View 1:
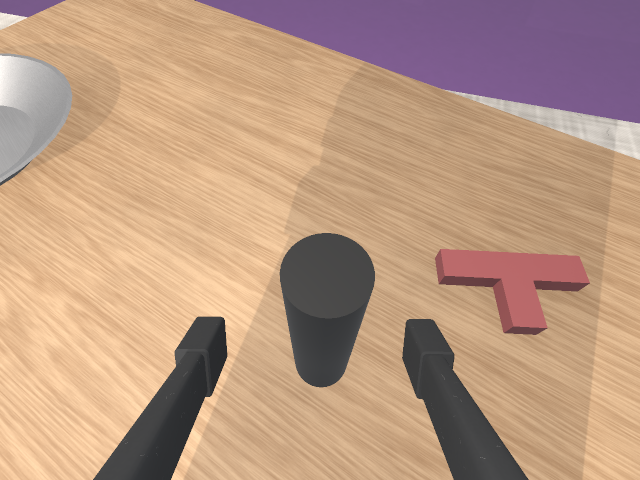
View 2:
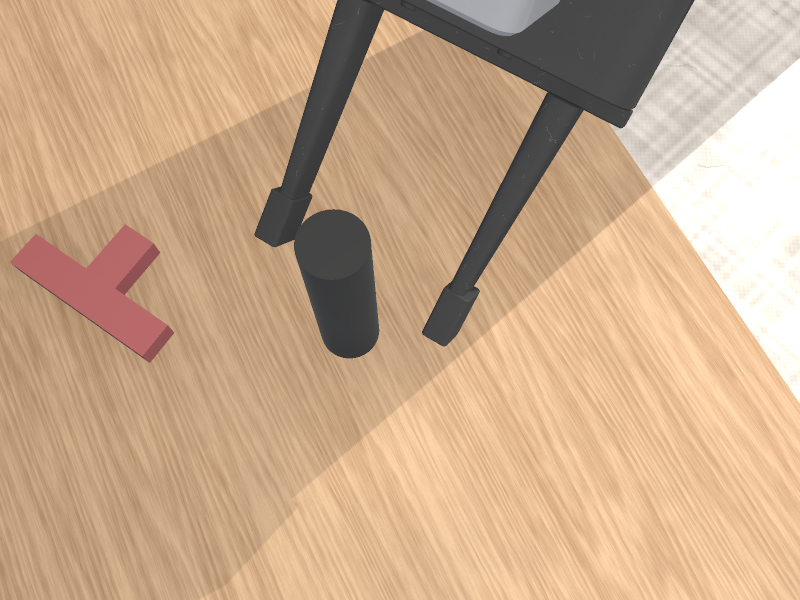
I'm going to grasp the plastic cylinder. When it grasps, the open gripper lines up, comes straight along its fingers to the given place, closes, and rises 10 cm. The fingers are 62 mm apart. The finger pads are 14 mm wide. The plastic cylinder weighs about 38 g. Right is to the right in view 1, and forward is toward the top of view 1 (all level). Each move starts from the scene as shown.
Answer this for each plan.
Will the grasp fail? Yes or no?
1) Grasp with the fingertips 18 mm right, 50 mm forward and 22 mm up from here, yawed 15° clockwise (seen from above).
Yes
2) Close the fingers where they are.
No
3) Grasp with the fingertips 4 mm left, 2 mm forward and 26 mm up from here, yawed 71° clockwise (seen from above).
No
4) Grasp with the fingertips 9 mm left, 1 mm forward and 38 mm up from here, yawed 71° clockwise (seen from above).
Yes
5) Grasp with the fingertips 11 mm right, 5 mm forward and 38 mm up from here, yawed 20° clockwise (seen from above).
No
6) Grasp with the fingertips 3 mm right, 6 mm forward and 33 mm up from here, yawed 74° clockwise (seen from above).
No
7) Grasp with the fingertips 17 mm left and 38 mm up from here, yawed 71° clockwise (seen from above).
Yes
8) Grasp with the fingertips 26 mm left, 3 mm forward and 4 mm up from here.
Yes
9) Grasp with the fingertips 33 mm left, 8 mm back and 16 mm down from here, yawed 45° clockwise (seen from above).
Yes
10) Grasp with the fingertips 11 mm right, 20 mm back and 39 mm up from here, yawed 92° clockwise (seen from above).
Yes
